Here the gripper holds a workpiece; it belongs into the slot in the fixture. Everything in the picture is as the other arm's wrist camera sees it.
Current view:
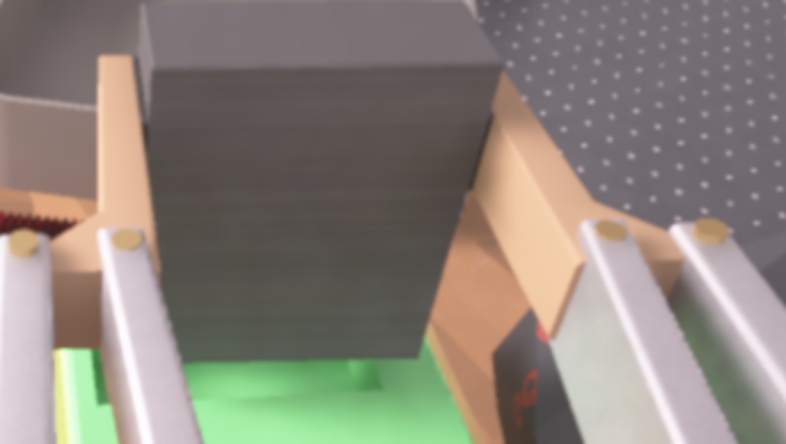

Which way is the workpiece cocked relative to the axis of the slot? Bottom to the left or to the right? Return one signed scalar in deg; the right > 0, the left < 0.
0
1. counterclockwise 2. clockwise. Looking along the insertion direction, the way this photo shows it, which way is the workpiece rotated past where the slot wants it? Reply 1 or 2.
2
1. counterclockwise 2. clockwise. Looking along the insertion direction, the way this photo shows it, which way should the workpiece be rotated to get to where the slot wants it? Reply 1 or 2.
1
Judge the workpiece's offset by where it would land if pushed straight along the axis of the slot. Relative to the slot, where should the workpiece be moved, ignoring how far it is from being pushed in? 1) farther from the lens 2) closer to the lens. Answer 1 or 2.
2
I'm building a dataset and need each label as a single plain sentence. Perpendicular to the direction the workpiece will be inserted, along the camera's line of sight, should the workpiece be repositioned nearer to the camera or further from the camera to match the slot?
It should be repositioned nearer to the camera.
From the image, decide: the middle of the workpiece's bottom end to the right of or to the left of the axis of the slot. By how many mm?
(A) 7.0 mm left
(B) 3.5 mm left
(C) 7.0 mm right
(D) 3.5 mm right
C
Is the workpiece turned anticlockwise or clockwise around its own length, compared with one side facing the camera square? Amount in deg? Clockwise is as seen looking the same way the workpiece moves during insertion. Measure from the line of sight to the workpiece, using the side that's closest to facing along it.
16° anticlockwise
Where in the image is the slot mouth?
[230, 355]
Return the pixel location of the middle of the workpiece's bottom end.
[268, 324]
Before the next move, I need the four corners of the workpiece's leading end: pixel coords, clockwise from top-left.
[130, 293], [389, 288], [414, 358], [137, 364]
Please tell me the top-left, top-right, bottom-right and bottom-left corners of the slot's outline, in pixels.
[86, 322], [352, 309], [383, 390], [96, 406]
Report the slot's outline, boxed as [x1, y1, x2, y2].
[86, 309, 383, 406]
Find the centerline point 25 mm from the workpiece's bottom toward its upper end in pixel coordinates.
[282, 236]
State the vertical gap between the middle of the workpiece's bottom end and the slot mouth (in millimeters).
7.3
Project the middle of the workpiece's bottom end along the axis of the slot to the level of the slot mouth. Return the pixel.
[264, 348]
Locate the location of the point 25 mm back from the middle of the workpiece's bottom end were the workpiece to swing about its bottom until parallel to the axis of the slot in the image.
[282, 236]
